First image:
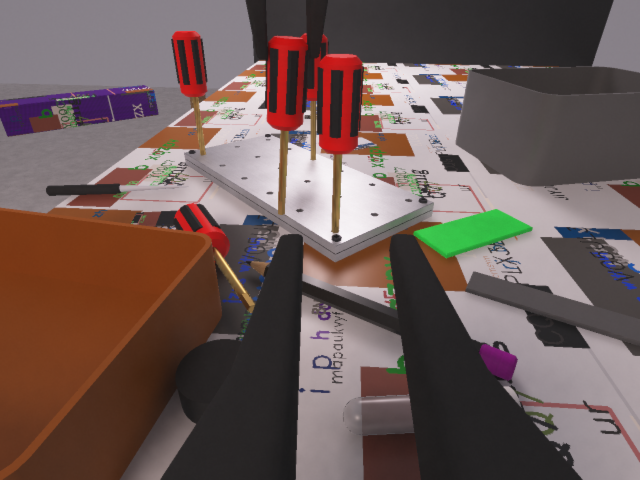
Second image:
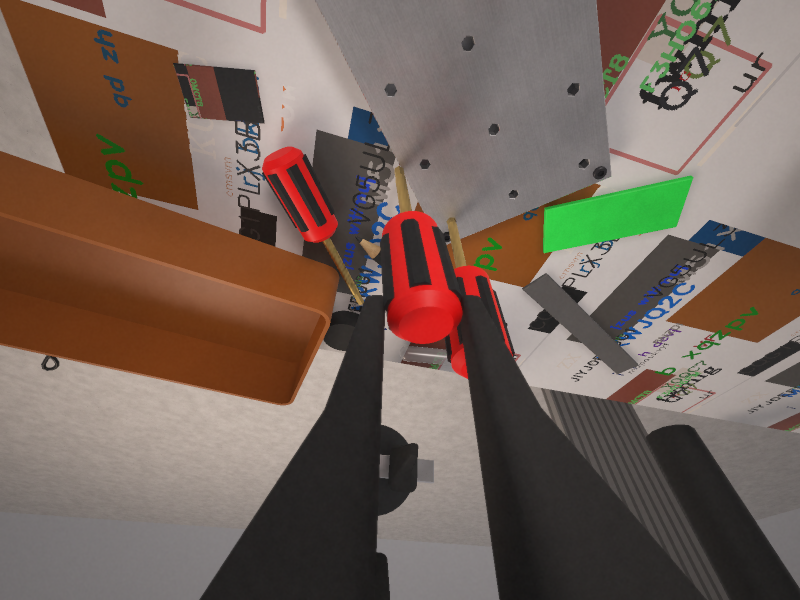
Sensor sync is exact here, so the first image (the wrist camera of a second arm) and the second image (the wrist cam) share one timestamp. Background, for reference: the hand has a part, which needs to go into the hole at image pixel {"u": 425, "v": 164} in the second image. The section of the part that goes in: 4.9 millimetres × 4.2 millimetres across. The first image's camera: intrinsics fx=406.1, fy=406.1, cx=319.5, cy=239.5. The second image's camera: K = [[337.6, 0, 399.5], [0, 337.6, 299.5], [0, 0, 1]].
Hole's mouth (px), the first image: [299, 210]
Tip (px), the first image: [281, 213]
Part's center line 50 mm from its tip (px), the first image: [284, 138]
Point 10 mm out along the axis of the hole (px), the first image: [299, 196]
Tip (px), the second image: [398, 170]
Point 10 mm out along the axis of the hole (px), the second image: [426, 172]
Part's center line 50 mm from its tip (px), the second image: [408, 223]
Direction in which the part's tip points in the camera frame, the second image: [-0.07, -0.69, 0.72]
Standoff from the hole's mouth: 0.0003 m
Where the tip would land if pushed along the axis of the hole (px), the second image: [398, 170]
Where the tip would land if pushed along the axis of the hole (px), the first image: [281, 214]
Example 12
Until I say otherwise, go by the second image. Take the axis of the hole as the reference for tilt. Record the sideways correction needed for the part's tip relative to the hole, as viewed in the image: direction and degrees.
Right, 4°
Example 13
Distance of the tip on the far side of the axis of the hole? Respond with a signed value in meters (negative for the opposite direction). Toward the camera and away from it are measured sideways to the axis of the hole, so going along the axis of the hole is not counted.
0.0017
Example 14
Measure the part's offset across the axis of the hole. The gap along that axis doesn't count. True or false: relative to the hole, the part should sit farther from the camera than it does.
False
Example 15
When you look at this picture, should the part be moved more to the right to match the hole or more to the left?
right
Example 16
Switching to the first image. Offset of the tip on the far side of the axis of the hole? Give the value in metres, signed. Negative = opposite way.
-0.0047
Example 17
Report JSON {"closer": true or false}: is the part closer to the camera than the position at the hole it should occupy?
{"closer": true}
